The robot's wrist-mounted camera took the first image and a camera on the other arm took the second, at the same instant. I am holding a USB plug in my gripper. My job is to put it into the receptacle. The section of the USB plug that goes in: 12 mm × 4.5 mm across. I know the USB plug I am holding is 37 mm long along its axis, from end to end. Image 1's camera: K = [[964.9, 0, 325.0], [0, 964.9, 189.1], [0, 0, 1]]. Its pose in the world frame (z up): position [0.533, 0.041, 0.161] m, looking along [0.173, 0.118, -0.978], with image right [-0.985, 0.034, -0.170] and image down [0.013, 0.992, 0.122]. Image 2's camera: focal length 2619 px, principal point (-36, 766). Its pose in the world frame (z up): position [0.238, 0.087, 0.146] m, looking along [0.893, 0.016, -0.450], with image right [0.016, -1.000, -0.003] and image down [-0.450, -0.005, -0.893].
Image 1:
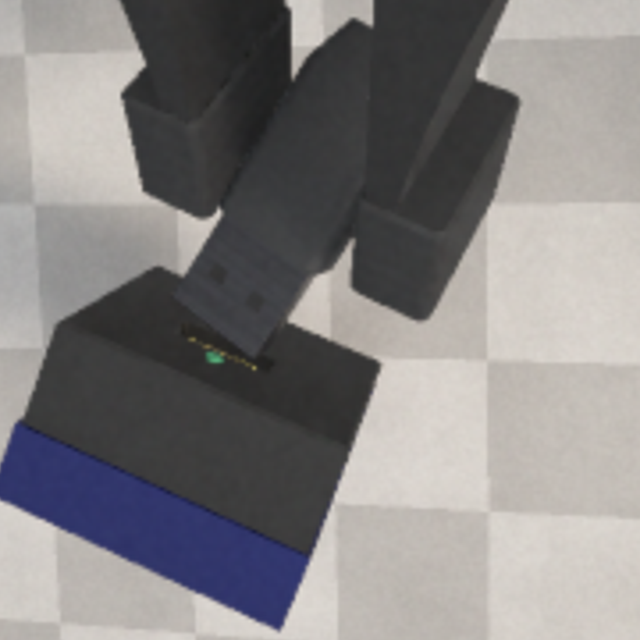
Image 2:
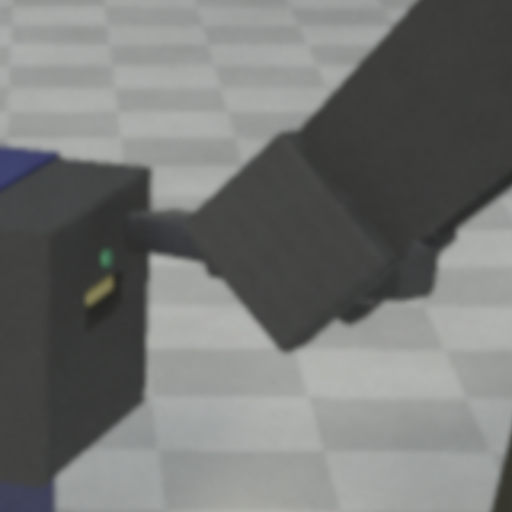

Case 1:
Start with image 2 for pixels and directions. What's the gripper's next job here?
Tilt the USB plug's rear end 3.2° toward the top of the picture and 10.6° further from the camera, pivoting on its tip. Twist it 8.8° anticlockwise, as seen from its rear end. Shift the USB plug 10 mm toward the bottom of the picture and 3 mm further from the camera. Then push it straight in.
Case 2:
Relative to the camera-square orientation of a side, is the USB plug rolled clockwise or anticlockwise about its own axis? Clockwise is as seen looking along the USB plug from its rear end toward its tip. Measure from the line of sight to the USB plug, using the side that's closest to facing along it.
Anticlockwise
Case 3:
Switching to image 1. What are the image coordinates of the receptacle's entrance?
(225, 346)
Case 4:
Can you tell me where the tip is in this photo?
(218, 325)
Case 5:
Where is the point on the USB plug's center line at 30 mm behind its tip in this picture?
(359, 103)
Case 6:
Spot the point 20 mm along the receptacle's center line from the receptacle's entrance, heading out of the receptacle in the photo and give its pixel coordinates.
(281, 200)
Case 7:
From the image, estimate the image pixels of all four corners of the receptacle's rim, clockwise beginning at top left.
(173, 332), (186, 321), (276, 360), (267, 373)
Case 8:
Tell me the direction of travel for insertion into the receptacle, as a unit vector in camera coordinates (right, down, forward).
[-0.36, 0.92, 0.18]
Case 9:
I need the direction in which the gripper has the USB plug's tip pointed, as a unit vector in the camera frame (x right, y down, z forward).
[-0.53, 0.83, 0.19]
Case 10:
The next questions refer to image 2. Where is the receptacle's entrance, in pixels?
(104, 299)
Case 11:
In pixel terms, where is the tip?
(149, 228)
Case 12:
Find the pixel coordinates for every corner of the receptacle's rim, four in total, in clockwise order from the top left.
(86, 293), (122, 267), (121, 306), (85, 333)
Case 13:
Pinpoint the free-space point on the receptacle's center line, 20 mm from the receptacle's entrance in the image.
(252, 318)
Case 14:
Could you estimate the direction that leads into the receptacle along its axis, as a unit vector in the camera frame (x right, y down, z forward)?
[-0.91, -0.18, 0.37]
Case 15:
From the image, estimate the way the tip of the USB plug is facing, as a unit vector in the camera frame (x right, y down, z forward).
[-0.82, -0.26, 0.52]
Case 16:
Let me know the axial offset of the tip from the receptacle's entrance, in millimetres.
6 mm
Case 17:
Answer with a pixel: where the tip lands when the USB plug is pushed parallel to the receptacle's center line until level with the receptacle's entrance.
(106, 223)
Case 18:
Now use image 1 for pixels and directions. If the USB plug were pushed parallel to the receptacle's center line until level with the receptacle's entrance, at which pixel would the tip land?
(201, 370)
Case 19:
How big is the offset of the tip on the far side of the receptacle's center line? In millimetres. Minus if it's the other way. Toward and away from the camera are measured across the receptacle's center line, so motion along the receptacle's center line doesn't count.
-10
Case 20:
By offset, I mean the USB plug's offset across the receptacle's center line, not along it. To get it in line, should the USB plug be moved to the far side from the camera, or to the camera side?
To the far side from the camera, 10 mm.
